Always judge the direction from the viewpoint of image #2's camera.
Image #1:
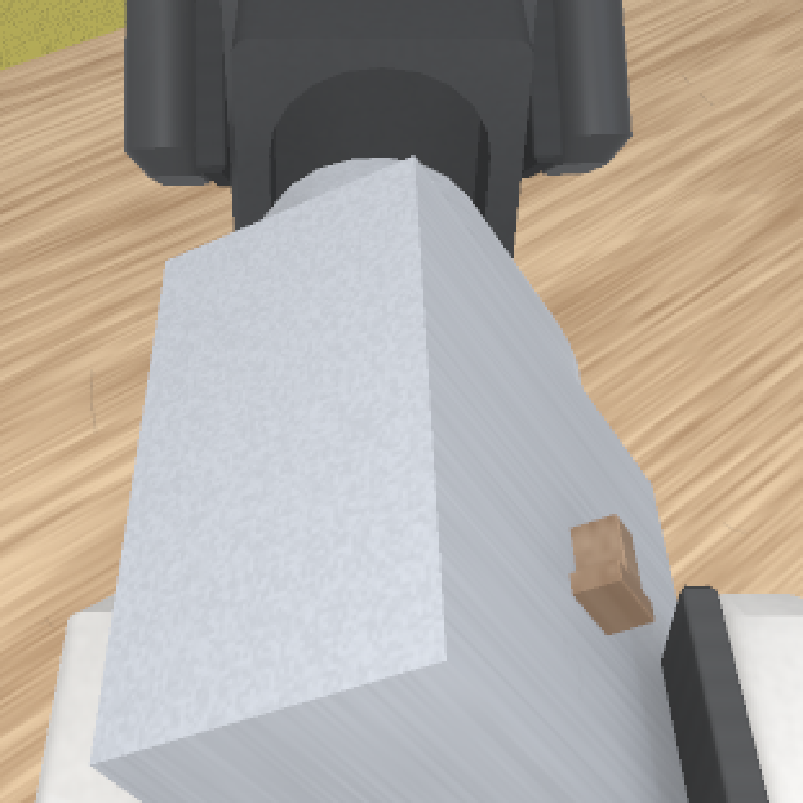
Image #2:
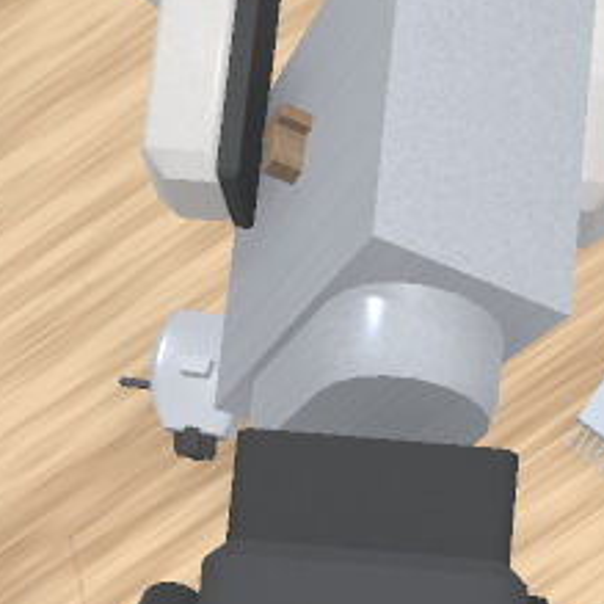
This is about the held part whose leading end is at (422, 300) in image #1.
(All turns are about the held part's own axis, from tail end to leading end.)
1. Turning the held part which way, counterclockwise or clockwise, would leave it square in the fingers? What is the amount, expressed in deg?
Counterclockwise, 30 degrees
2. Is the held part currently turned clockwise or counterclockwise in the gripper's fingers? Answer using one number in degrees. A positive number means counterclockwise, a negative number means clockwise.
-30
